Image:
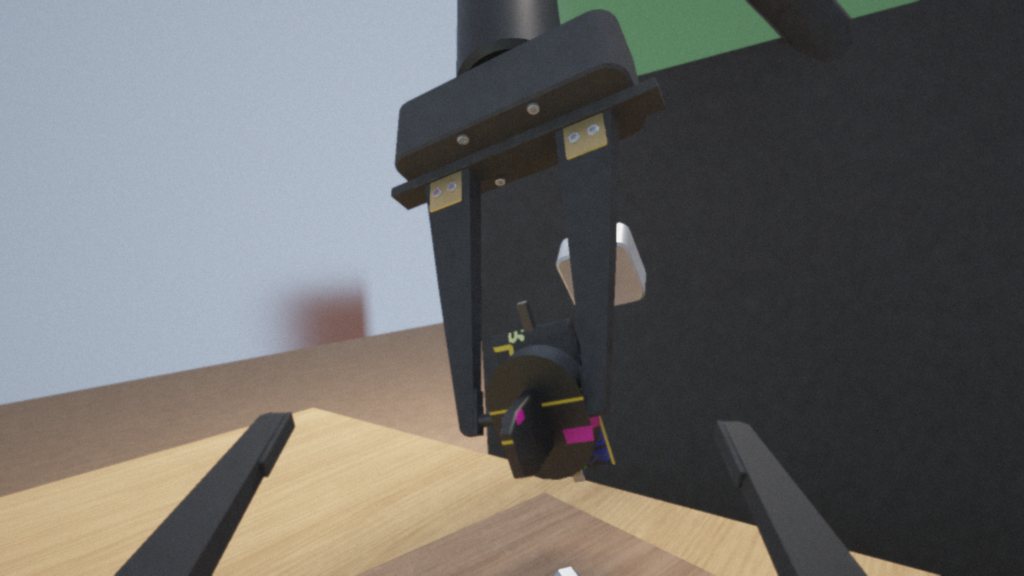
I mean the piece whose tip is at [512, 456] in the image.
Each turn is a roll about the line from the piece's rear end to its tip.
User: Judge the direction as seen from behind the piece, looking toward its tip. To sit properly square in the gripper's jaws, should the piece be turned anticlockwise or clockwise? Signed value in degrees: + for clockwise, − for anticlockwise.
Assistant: +1
